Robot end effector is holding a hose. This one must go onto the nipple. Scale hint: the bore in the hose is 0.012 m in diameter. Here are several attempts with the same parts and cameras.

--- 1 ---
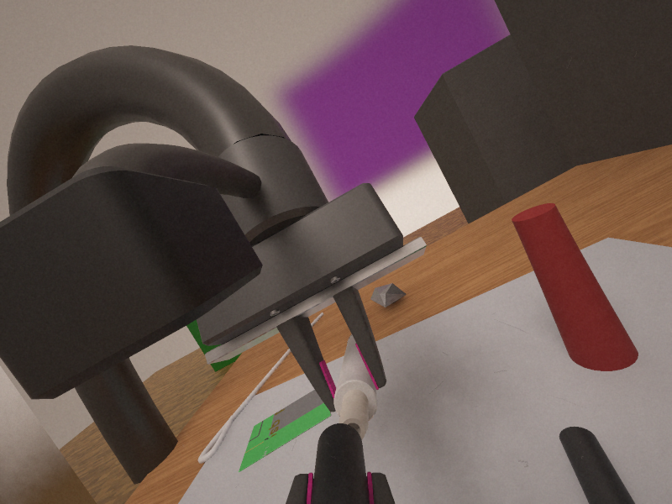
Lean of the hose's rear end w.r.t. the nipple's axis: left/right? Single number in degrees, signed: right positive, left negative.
6

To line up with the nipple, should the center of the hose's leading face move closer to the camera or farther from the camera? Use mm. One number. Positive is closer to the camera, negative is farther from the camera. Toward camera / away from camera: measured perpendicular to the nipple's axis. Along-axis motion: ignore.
1

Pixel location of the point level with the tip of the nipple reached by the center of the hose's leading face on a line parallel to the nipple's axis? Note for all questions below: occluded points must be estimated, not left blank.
(342, 430)

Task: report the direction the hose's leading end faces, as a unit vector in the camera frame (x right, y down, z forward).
[-0.01, 0.06, 1.00]

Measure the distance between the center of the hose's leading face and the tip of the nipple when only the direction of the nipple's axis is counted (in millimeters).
8

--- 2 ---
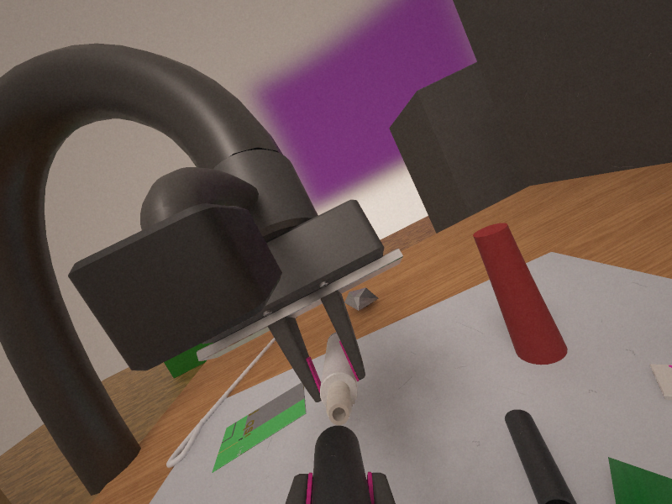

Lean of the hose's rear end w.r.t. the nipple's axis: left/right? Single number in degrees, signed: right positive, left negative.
3

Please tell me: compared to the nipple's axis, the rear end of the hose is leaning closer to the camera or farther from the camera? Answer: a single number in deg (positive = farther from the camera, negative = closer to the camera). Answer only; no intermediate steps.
-3

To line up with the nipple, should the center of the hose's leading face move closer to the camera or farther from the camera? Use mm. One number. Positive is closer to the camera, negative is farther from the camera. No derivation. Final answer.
-2

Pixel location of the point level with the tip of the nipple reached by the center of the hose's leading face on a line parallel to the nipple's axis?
(337, 408)

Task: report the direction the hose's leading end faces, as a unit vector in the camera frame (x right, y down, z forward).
[-0.07, 0.13, 0.99]

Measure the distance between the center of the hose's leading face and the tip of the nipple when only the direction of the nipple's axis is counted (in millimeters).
25
